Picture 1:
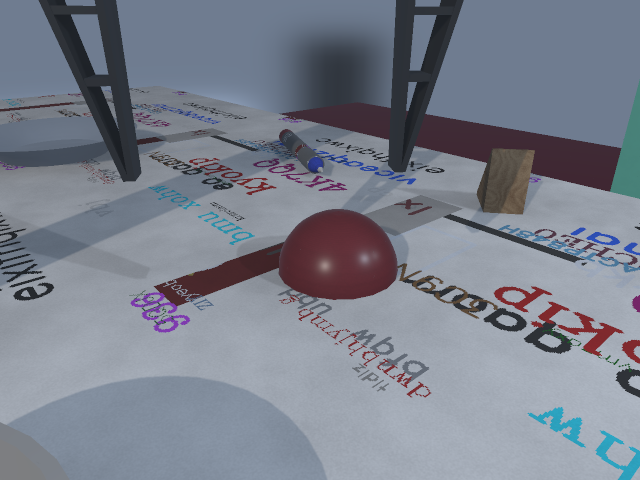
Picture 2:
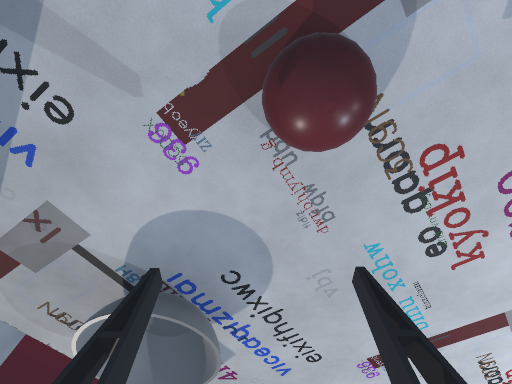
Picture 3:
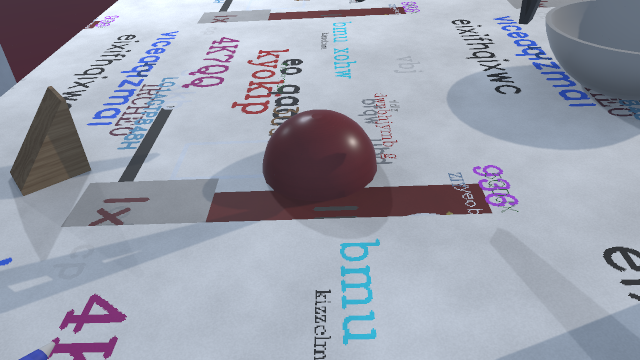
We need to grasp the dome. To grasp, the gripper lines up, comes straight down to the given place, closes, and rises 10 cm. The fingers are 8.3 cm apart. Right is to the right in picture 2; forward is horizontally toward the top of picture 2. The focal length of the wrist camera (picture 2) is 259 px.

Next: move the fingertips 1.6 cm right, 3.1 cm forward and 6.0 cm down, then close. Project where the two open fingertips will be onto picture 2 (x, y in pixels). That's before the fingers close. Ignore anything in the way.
(211, 156) and (355, 155)

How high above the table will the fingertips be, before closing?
1.0 cm

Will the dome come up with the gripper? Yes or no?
No

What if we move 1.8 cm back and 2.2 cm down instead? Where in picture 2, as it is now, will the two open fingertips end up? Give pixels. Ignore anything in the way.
(180, 267) and (333, 266)

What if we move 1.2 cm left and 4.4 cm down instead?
(164, 217) and (307, 216)
